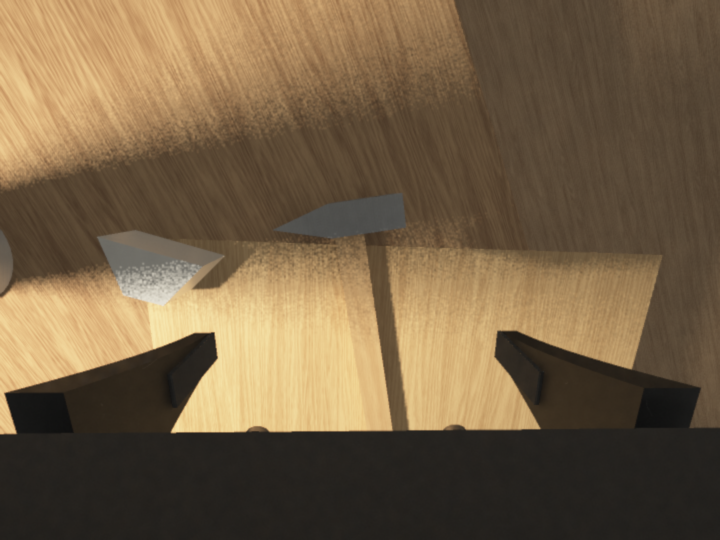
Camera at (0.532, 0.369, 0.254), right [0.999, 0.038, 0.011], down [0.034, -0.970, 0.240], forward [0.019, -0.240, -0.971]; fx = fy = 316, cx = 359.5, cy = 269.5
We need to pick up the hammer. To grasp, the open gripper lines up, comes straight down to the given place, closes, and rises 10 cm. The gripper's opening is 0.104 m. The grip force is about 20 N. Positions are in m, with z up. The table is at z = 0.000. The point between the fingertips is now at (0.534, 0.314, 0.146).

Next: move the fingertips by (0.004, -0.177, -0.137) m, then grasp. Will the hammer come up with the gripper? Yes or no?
No

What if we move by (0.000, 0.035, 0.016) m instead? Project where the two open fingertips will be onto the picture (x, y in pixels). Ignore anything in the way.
(186, 263) and (533, 262)

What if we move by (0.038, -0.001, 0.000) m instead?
(318, 349) and (593, 348)
